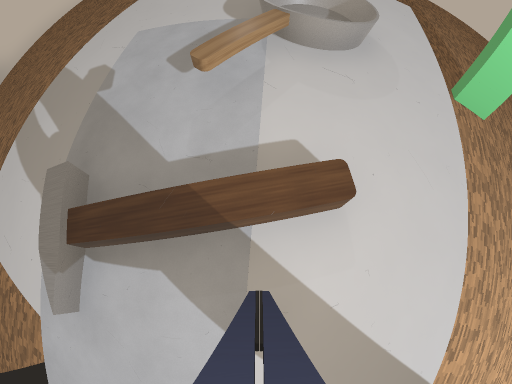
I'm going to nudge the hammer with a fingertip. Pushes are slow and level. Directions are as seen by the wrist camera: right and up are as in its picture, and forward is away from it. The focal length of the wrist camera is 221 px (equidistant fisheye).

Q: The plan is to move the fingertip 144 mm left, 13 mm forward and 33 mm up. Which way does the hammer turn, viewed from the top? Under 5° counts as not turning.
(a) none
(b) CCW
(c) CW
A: b

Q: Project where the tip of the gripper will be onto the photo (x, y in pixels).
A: [75, 225]

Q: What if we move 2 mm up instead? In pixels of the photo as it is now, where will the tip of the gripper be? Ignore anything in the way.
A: [259, 292]

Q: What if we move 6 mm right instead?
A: [270, 295]
